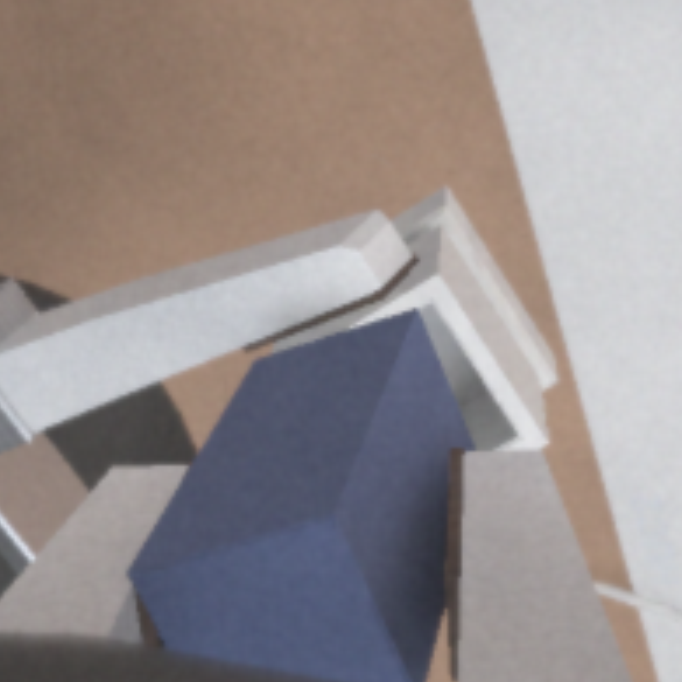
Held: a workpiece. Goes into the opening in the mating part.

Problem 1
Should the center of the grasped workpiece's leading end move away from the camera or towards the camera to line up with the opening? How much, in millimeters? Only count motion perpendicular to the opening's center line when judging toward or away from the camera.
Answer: 11 mm away
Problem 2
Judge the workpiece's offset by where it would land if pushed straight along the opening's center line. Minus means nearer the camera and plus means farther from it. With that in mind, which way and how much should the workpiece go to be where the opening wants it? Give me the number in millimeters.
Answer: +11 mm
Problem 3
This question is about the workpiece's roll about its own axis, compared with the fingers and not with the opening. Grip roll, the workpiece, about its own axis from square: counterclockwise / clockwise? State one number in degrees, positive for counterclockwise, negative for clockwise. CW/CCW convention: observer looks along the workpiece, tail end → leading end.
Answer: 18
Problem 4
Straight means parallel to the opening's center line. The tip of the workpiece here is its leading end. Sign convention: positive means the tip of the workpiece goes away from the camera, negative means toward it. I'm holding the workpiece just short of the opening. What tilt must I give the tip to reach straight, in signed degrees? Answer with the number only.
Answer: 5
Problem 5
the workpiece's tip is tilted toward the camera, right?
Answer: yes
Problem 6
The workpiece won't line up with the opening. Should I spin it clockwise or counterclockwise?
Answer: Spin it 11° counterclockwise.
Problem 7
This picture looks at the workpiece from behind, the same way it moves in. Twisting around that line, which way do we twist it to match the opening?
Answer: Counterclockwise.
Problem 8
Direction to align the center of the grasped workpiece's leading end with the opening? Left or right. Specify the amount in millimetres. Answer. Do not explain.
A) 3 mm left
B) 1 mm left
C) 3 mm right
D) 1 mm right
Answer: C
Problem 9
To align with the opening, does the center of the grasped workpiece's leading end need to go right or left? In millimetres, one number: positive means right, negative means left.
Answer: 3
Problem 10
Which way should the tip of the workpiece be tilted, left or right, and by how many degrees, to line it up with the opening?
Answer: Left, 6 degrees
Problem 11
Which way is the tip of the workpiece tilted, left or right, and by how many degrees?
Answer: Right, 6 degrees
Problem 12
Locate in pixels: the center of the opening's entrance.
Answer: [406, 412]
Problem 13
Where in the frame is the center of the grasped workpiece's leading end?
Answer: [369, 409]
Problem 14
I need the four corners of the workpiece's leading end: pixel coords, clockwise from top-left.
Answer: [255, 357], [418, 305], [482, 461], [324, 507]
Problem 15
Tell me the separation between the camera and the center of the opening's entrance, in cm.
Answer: 16.7 cm
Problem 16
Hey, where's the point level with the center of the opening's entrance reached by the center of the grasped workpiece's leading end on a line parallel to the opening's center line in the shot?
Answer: [386, 301]
